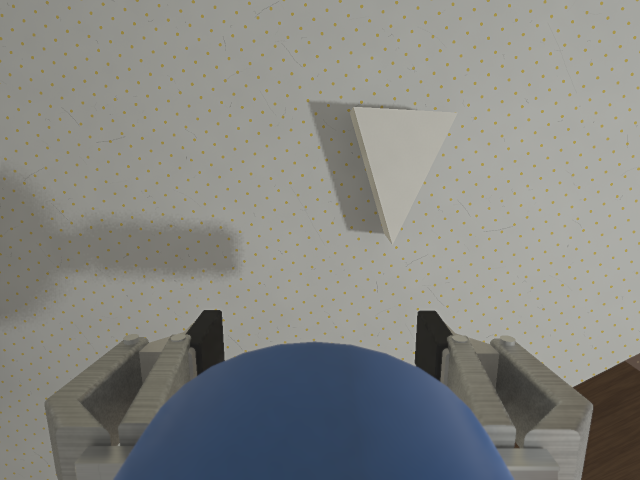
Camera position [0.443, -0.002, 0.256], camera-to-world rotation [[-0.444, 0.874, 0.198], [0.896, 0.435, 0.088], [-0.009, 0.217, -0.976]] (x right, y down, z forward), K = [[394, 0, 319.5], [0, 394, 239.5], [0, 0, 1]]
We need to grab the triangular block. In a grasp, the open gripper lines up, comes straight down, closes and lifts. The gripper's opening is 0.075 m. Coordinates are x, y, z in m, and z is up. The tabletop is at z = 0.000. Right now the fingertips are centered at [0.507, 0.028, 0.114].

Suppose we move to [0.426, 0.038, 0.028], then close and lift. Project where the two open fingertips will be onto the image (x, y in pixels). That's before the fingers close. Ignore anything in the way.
[333, 156] and [466, 156]

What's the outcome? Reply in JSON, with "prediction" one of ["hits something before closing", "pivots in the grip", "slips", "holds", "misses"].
{"prediction": "holds"}
